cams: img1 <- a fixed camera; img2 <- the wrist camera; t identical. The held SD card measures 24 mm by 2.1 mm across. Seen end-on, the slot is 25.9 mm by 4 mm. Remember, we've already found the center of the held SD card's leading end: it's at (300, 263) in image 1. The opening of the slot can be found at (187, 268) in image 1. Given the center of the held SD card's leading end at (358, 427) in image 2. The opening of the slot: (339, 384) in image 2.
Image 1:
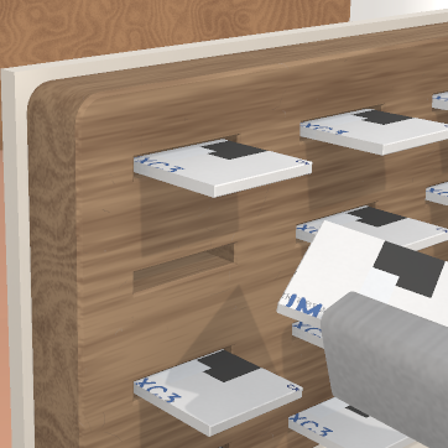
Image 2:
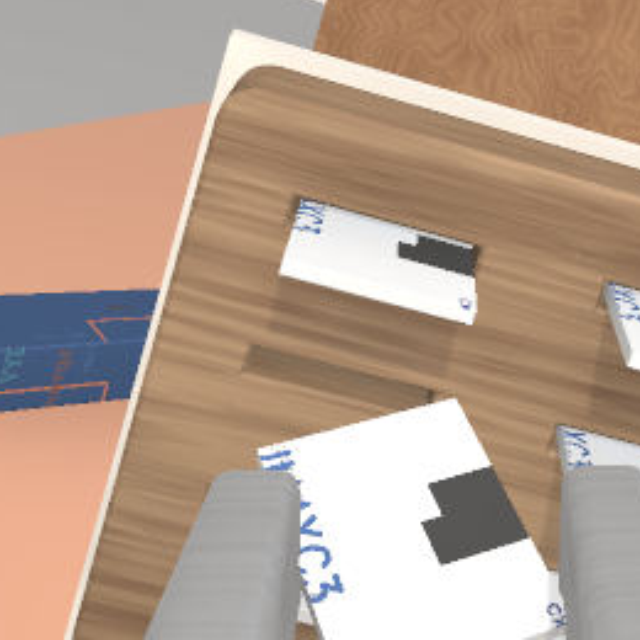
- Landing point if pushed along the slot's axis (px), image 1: (195, 226)
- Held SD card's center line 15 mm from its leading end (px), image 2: (403, 528)
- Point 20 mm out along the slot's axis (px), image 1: (264, 300)
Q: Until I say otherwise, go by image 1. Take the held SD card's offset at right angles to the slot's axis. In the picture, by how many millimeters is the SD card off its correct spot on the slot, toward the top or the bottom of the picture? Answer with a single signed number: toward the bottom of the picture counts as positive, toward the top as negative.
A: -8 mm
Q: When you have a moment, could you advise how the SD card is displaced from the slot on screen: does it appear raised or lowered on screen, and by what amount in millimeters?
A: Raised, 8 mm
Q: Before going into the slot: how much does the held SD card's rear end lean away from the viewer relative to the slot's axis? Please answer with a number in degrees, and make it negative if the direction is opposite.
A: 29
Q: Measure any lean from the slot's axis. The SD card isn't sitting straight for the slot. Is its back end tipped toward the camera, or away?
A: Away
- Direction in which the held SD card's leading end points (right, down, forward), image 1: [-0.87, -0.30, 0.39]
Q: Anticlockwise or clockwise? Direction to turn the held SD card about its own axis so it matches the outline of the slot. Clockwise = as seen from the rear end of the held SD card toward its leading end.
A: Clockwise
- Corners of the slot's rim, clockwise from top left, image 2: (251, 347), (434, 394), (426, 420), (243, 373)
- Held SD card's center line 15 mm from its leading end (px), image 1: (387, 295)
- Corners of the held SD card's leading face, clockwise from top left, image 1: (323, 219), (321, 228), (275, 312), (277, 303)
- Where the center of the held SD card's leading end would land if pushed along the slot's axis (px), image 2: (370, 334)
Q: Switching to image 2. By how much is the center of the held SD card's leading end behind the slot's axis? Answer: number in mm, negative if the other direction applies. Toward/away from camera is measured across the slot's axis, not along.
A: -8
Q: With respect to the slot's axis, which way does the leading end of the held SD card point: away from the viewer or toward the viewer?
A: Toward
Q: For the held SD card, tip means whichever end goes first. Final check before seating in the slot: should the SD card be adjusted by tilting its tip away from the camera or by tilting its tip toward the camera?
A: It should be adjusted by tilting its tip 18° away from the camera.
